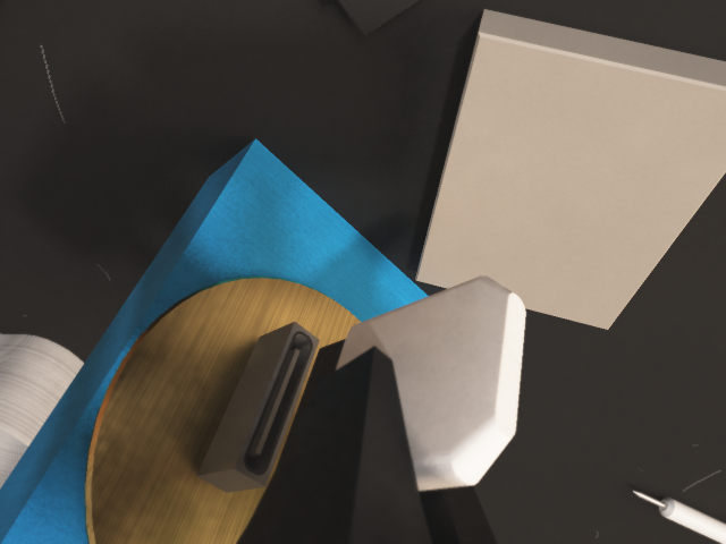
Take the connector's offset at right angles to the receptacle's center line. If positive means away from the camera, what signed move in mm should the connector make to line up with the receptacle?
+1.7 mm
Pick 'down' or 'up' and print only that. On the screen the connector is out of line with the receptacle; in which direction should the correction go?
up
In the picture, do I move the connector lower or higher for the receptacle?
Move it higher in the picture.
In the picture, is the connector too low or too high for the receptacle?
It's too low in the picture.
